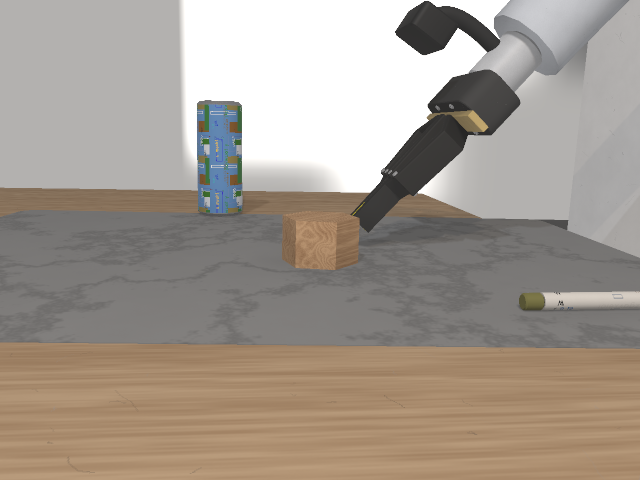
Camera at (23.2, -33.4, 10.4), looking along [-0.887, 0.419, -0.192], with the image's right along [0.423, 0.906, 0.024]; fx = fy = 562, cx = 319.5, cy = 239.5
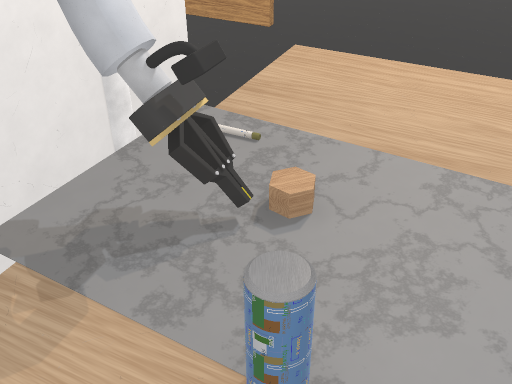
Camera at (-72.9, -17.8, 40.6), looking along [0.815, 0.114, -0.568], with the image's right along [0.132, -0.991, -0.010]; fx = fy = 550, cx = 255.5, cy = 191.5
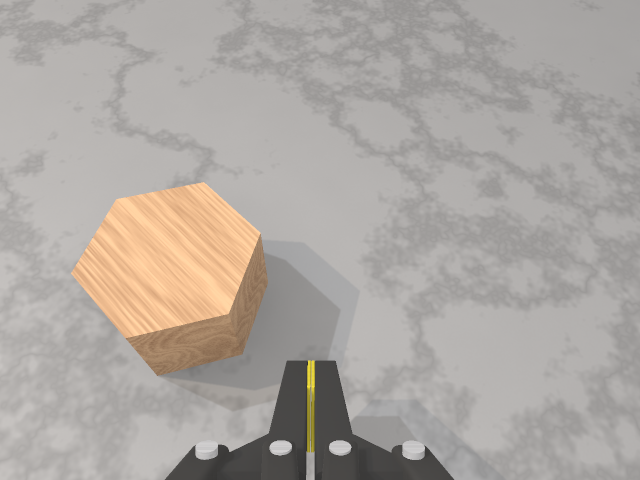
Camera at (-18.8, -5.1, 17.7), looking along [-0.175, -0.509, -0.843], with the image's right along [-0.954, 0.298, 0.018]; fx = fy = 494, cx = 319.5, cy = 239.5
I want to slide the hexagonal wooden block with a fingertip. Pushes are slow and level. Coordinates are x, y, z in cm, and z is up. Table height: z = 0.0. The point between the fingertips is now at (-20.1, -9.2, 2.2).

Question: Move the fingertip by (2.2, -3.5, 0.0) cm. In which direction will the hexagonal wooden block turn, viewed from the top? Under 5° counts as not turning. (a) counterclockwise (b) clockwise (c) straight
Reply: c

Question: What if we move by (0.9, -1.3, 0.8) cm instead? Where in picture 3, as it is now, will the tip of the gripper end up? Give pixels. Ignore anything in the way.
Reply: (271, 351)
